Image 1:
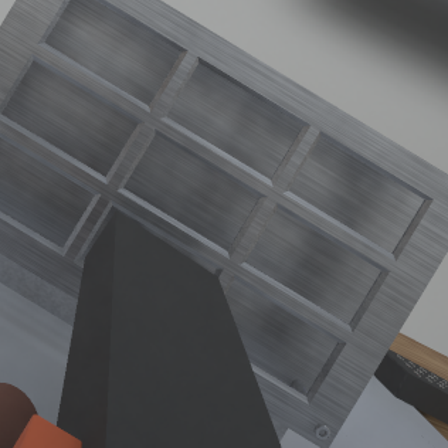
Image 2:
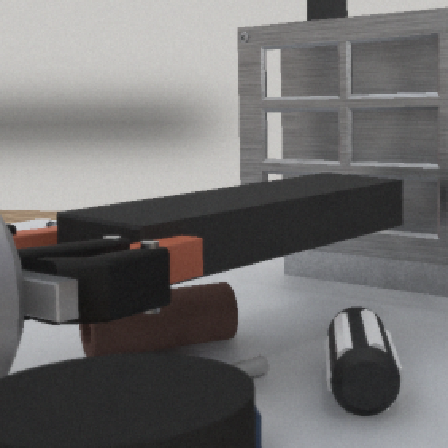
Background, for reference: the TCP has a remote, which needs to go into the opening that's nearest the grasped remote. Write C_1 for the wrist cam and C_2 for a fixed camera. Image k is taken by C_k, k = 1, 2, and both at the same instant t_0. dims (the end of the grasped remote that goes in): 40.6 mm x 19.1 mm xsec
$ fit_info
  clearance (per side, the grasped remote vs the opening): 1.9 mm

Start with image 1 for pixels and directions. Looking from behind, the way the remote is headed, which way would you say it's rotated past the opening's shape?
Clockwise.
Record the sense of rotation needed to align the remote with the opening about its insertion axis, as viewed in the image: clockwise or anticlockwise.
anticlockwise
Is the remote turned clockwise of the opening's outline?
Yes.
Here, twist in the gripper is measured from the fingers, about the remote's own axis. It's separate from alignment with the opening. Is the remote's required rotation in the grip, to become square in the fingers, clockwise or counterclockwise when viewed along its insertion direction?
Counterclockwise
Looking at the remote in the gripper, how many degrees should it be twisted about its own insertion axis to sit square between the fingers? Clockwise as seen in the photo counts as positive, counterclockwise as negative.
-2°
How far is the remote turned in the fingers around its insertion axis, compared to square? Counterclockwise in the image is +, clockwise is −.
-2°
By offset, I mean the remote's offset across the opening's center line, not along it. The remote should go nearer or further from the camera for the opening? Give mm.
Further, 5.5 mm.
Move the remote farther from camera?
Yes
